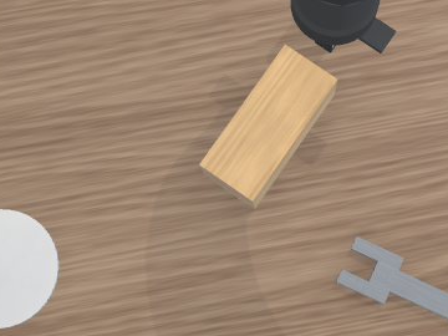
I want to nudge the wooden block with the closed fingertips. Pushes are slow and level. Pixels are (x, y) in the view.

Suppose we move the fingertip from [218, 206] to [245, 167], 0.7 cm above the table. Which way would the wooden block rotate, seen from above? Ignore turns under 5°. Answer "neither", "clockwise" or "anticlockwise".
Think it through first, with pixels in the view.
In the view, it goes mostly up.
The center of mass is at [269, 128]. Projected to the push's height, it's at [269, 133].
The push's line passes through the center of mass.
Pushing up, through the center of mass, slides it with almost no turn.
Answer: neither
